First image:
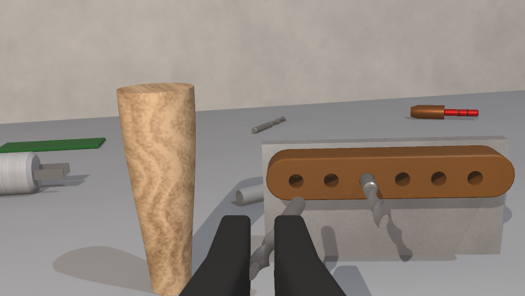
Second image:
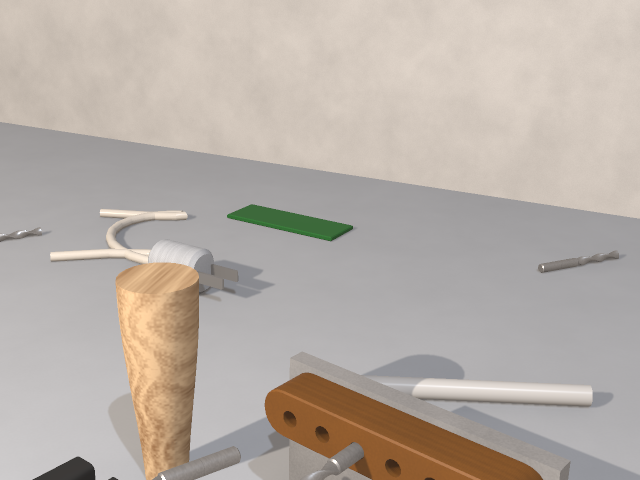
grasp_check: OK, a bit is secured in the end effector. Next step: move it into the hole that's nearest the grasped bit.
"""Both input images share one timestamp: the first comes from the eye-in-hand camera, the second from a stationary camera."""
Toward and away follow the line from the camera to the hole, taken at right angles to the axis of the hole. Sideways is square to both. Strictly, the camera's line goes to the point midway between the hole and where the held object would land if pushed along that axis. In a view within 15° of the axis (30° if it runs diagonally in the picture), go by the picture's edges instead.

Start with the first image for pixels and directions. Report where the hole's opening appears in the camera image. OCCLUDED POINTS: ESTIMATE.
[296, 181]
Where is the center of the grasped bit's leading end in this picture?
[298, 203]
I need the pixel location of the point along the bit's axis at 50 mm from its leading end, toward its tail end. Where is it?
[262, 256]
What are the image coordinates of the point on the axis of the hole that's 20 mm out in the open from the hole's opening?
[296, 197]
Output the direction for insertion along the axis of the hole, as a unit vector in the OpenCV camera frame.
[0.06, -0.24, 0.97]
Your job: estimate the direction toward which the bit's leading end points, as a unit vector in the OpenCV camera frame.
[0.25, -0.19, 0.95]
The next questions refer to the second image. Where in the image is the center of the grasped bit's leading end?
[236, 454]
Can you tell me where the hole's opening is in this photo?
[289, 419]
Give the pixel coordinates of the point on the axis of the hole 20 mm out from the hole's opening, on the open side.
[247, 444]
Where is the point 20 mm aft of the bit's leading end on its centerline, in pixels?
[180, 474]
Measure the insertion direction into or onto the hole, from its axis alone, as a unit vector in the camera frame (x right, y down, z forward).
[0.64, -0.25, 0.72]
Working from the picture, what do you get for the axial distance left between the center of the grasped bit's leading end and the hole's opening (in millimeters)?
25.8 mm
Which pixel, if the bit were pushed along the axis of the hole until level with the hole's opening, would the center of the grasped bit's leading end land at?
[291, 420]
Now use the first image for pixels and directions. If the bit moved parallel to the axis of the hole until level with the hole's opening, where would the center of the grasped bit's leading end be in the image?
[298, 181]
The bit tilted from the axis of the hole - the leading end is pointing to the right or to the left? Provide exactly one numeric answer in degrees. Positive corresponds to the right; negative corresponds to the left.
11
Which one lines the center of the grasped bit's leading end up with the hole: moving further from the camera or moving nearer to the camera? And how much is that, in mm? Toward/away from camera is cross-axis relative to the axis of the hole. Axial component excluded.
Nearer, 0.1 mm
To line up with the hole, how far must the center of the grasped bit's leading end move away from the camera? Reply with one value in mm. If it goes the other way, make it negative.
-0.1
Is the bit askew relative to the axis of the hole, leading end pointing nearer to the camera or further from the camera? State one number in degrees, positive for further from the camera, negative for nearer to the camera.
3
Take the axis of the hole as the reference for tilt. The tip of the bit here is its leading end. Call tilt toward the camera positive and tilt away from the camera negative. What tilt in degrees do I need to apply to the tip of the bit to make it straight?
+3°
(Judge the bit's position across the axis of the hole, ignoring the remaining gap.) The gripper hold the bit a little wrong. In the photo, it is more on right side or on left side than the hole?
Right side
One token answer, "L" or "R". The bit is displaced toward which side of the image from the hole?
R
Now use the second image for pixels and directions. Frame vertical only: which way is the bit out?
Toward the bottom
